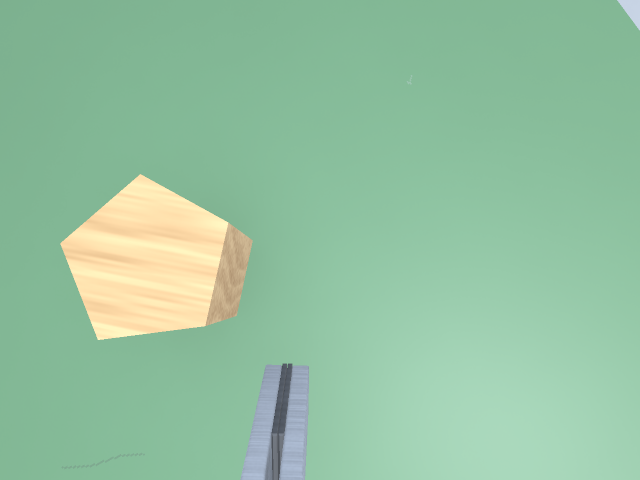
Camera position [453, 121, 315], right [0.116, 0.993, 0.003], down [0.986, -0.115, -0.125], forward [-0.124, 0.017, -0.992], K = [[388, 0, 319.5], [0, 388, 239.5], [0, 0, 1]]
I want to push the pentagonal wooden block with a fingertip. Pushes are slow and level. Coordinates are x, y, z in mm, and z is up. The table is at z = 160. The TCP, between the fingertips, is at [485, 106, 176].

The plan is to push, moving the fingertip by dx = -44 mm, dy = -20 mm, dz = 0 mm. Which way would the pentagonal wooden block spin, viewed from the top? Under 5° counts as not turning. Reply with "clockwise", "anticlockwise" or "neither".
anticlockwise

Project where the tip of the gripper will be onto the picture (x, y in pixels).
[220, 267]

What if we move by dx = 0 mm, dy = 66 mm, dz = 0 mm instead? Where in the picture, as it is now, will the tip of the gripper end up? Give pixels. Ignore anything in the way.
[475, 364]

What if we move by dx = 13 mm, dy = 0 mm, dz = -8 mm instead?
[293, 419]
